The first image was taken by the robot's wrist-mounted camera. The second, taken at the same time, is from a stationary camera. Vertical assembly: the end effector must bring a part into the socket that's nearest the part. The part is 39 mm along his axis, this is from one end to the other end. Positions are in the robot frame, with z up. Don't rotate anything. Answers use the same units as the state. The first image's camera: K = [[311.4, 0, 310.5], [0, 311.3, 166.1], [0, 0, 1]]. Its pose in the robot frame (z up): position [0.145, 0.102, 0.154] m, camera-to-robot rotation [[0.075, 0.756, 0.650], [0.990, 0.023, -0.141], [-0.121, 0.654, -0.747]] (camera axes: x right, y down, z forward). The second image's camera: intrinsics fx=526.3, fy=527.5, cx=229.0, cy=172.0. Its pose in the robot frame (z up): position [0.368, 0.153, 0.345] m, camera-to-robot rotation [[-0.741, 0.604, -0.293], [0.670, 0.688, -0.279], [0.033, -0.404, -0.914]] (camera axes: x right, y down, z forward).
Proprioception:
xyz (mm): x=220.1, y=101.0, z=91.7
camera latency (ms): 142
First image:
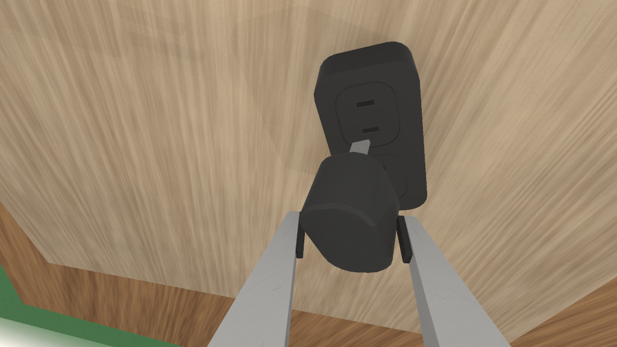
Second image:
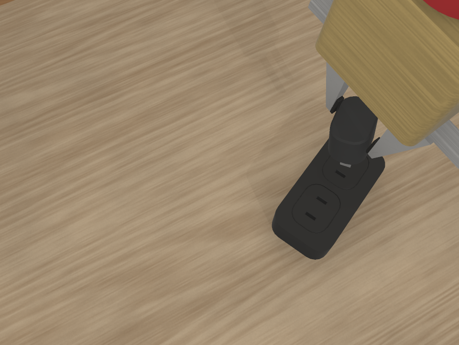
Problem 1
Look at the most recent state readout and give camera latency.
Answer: 142 ms
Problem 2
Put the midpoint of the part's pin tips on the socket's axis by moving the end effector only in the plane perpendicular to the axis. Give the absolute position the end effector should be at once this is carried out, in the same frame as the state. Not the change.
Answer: x=216.2, y=101.1, z=91.7
